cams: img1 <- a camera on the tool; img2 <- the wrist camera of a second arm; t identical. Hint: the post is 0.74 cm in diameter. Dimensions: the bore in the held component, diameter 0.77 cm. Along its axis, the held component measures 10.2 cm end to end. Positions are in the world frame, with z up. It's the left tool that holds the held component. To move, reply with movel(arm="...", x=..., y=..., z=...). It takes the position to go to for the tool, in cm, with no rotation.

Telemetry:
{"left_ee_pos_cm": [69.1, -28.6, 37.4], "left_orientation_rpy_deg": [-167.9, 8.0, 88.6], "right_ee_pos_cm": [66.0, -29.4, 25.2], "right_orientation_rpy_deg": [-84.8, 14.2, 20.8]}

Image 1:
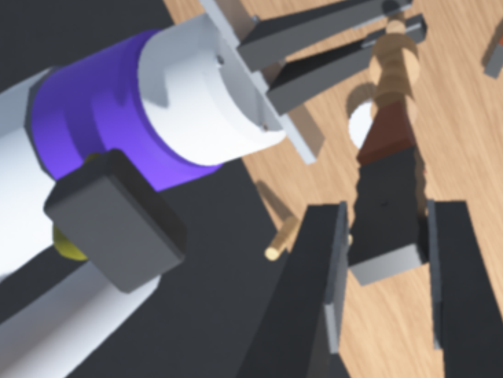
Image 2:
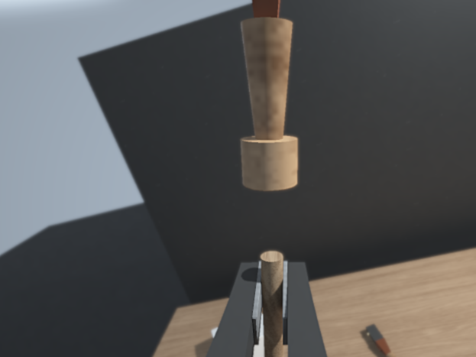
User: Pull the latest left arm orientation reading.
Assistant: [-167.9, 8.0, 88.6]
